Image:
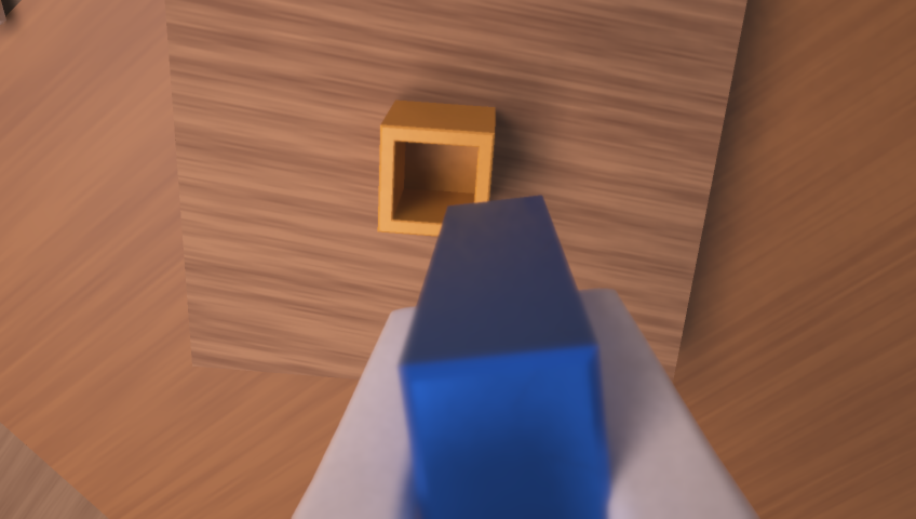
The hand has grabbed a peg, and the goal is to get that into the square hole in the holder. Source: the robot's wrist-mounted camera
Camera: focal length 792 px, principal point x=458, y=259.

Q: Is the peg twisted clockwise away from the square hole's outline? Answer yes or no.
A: No
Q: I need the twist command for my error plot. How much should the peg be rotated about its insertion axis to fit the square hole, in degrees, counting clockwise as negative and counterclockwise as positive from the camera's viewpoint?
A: -11°
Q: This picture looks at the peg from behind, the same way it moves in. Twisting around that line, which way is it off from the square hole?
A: Counterclockwise.
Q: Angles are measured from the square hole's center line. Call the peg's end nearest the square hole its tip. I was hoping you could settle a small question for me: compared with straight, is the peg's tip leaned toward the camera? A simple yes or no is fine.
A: No
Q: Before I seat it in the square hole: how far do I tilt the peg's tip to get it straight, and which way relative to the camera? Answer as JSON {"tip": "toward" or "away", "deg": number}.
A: {"tip": "toward", "deg": 8}
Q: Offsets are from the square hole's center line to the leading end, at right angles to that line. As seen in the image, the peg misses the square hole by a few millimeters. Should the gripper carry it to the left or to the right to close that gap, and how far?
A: To the left, 12.8 mm
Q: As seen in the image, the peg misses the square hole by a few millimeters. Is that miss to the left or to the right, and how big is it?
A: To the right, 12.8 mm
